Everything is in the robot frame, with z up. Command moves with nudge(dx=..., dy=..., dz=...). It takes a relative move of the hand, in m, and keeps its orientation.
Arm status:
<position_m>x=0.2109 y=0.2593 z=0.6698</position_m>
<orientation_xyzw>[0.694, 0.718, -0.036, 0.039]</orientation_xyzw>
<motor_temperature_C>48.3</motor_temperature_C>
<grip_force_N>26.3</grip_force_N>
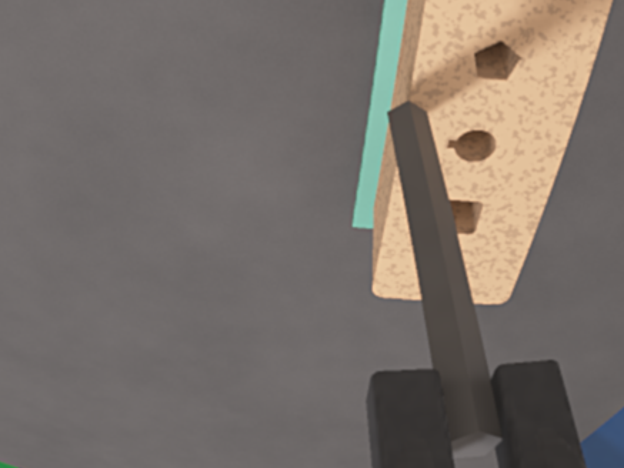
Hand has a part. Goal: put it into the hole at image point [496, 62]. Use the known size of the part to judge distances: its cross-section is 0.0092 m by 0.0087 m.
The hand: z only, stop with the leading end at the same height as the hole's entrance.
nudge(dx=0.0000, dy=0.0000, dz=-0.0034)
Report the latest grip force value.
26.3 N
